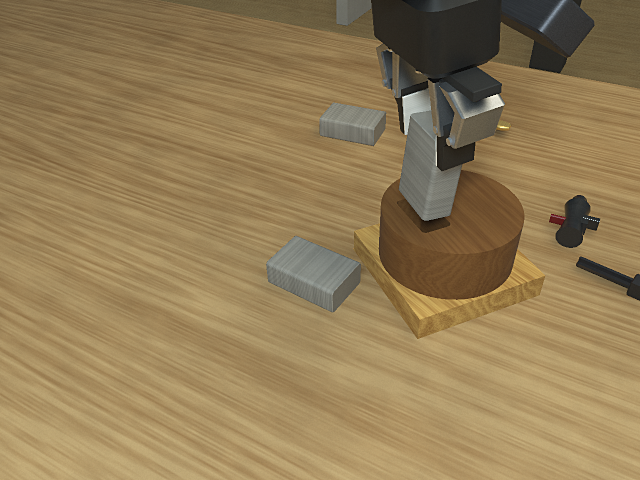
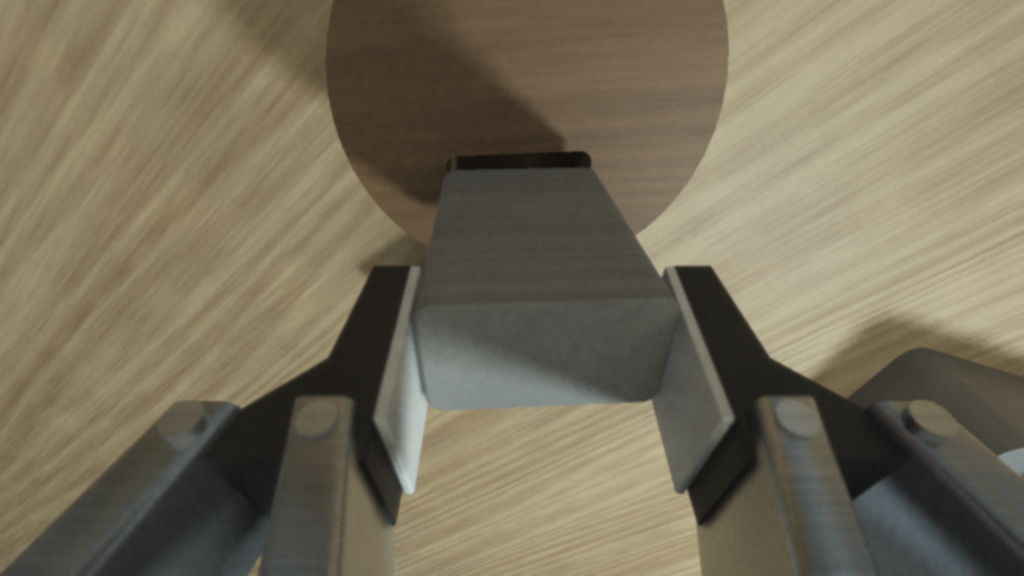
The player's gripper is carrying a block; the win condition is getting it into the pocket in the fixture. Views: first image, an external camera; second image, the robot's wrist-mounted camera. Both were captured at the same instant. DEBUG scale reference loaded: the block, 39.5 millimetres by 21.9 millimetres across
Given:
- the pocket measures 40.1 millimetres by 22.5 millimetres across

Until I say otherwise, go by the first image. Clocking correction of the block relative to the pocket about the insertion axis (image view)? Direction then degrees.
CCW 2 deg
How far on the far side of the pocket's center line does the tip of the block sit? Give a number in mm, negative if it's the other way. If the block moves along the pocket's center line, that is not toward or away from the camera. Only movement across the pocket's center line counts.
0
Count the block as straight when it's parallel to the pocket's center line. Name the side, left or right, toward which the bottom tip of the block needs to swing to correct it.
right
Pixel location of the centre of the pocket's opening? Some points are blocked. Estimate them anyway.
[422, 213]
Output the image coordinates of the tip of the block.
[423, 201]
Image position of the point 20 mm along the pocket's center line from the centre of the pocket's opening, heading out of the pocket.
[425, 189]
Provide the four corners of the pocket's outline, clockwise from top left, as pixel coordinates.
[395, 201], [422, 194], [452, 225], [423, 233]
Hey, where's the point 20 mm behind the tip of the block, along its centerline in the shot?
[428, 178]
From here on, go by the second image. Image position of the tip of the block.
[520, 208]
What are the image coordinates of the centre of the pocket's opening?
[519, 192]
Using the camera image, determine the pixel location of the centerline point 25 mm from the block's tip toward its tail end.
[528, 253]
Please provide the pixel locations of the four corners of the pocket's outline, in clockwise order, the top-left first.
[444, 156], [592, 150], [586, 224], [453, 229]
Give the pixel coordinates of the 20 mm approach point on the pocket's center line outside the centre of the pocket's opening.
[521, 226]
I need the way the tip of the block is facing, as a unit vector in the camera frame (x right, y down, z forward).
[-0.05, -0.55, 0.83]
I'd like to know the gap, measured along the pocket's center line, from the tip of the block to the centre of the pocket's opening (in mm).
10
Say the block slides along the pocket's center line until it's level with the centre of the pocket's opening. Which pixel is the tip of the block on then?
[519, 192]
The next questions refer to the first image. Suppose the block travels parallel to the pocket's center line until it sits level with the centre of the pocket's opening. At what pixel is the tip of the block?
[422, 213]
